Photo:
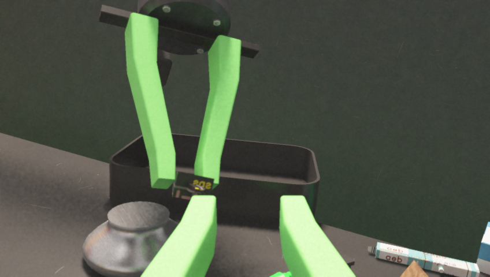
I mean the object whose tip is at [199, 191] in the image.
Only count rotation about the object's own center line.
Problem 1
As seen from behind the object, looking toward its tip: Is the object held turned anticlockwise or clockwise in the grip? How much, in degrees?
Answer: 5.1 degrees anticlockwise
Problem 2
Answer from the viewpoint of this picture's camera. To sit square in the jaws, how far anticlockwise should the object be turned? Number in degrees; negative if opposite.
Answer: +5.1
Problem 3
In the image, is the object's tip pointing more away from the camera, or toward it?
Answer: Toward
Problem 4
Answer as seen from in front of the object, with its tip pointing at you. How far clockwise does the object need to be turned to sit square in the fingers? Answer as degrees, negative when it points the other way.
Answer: -5.1
